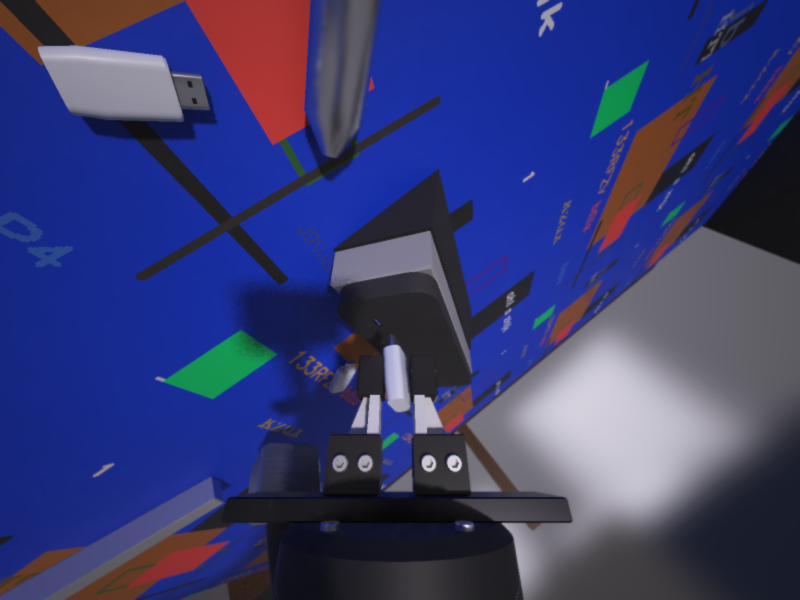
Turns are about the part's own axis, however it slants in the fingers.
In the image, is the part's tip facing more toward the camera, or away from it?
away
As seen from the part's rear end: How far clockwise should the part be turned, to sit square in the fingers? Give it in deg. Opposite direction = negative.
19
